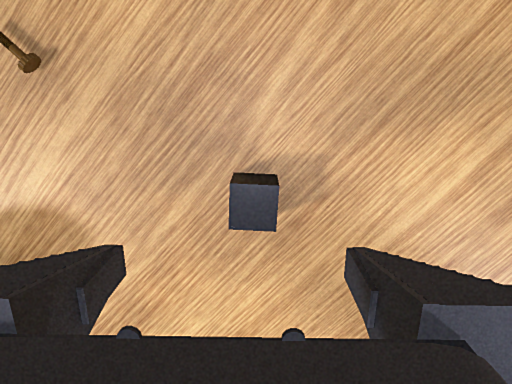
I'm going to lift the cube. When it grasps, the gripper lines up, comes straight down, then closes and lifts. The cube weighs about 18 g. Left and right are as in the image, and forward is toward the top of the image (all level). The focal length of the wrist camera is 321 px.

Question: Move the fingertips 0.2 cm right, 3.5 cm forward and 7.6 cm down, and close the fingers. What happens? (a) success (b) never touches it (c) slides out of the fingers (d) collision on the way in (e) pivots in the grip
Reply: b

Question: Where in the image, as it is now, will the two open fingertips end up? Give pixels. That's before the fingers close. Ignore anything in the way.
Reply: [174, 144] and [320, 145]

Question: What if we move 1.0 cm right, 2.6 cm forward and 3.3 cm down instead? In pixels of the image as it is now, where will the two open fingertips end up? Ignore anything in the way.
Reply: [169, 175] and [353, 176]

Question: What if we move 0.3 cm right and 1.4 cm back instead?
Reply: [135, 290] and [348, 292]

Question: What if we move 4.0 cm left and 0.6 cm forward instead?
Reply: [20, 245] and [240, 247]

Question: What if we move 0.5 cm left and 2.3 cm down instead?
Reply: [134, 235] and [321, 237]
